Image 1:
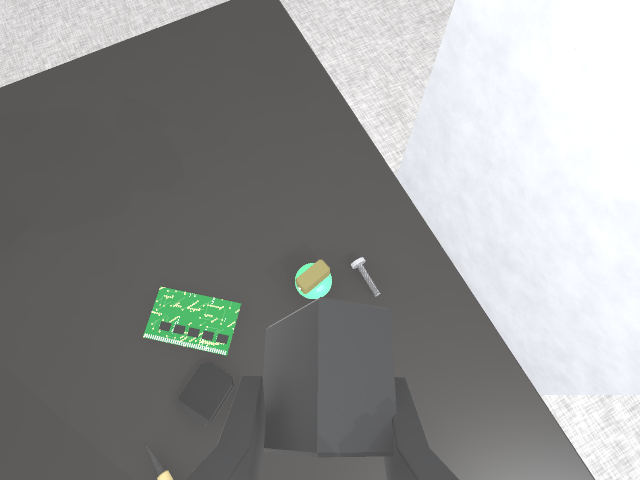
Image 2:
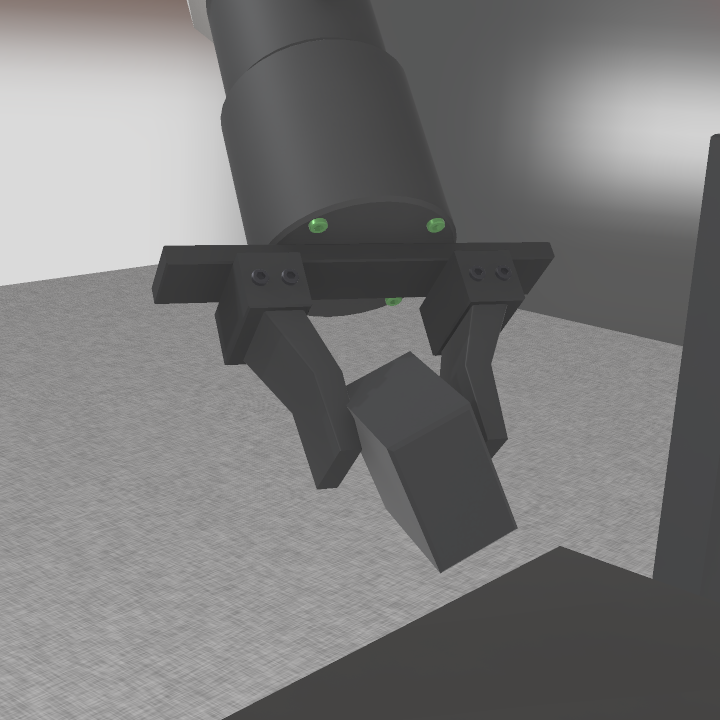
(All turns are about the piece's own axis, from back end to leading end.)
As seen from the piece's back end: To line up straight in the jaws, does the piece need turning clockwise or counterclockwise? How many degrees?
Counterclockwise, 27°
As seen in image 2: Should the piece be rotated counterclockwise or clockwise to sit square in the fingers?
Clockwise
